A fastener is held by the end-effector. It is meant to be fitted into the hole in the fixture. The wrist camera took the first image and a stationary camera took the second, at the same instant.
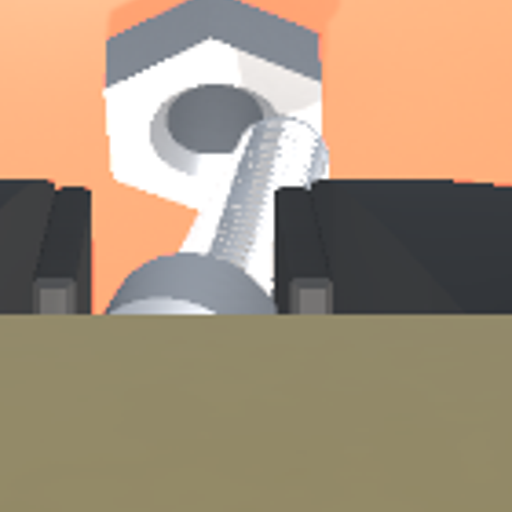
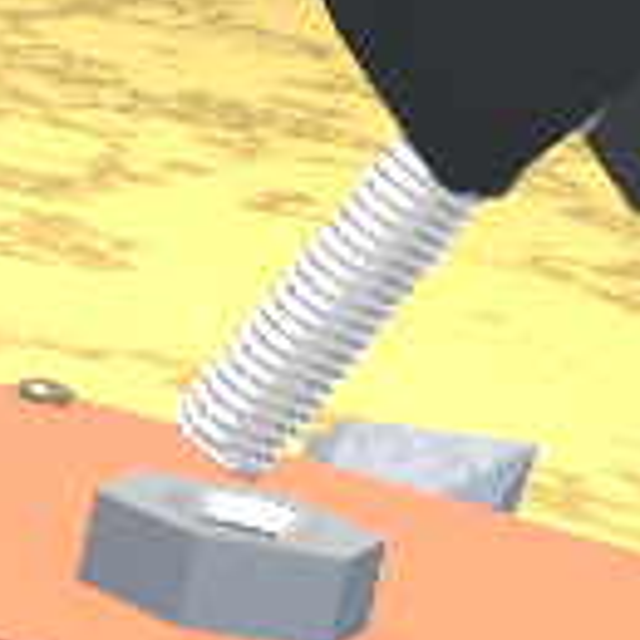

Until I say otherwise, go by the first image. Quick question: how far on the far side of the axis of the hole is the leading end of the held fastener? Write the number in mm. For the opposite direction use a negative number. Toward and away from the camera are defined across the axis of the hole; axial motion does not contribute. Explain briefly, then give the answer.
The first image: tip at (285, 157), hole at (215, 132)
The second image: tip at (215, 445), hole at (242, 513)
Let g be the gap along the axis, d the offset away from the first image's camera, and s the offset to the right in the first image
s ≈ 5.9 mm
In the first image it looks 2.3 mm out along the axis: 0.69 g + 0.72 d - 0.02 s = 2.3
In the second image it looks 4.1 mm out along the axis: 0.98 g + 0.14 d - 0.15 s = 4.1
Solving: g = 5.3 mm, d = -1.8 mm
Answer: -1.8
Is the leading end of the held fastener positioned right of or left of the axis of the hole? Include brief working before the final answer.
Tip at (285, 157), hole at (215, 132)
Gap along the axis ≈ 5.3 mm
Pushed straight in, it lands at (282, 114)
Its miss has a component of 68.3 px right
Scale that way ≈ 11.62 px/mm
Offset = 68.3 / 11.62 = 5.9 mm
Answer: right
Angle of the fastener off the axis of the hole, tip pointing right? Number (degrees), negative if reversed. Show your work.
Tip at (285, 157)
20 mm back along its center line: (235, 256)
If it were straight, that would be at (295, 341)
The difference has a component of 57.1 px left
At about 13.23 px/mm, that's 57.1 / 13.23 = 4.3 mm
Its rear end leans asin(4.3 / 20) = 12° that way, so its tip points right
Answer: 12
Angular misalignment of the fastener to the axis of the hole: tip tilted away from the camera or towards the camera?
away
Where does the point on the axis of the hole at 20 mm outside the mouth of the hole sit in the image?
(219, 307)
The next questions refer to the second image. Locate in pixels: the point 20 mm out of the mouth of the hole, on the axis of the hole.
(303, 232)
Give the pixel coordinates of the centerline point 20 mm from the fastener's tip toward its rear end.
(395, 222)
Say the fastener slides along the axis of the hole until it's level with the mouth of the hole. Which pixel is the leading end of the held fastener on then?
(199, 520)
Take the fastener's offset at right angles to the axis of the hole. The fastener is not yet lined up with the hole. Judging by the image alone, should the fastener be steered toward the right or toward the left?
Toward the right
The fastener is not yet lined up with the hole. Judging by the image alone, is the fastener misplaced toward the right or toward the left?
Toward the left
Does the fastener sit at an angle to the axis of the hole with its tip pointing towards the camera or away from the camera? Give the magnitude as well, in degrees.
away, 7 deg
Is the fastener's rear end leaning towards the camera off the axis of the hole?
yes
